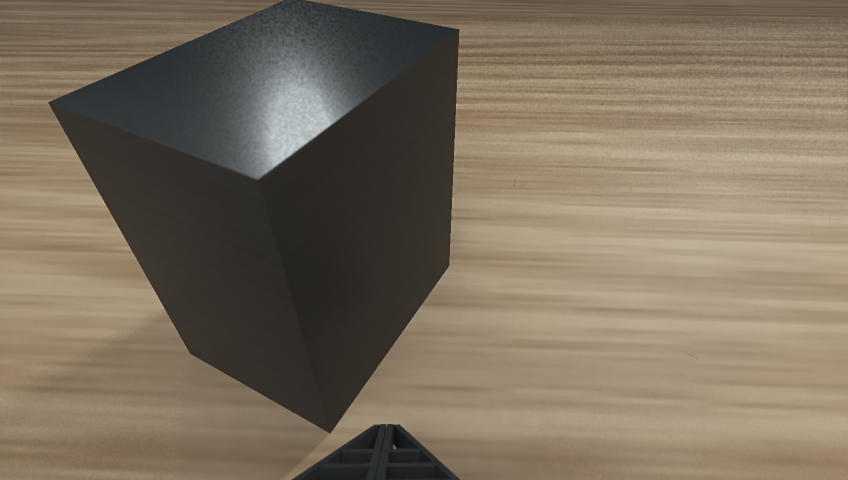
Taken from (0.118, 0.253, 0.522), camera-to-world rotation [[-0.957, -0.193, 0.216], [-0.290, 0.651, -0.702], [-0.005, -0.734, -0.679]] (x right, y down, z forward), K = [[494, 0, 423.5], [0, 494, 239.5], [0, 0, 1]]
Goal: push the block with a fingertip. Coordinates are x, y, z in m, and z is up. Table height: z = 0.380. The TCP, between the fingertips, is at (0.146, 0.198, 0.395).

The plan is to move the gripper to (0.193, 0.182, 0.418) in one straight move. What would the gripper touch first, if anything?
The block

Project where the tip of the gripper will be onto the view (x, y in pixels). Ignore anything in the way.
(243, 296)

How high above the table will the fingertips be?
0.038 m

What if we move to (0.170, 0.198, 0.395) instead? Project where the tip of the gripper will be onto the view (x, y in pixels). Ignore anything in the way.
(305, 410)

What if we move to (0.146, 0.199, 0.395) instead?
(384, 440)
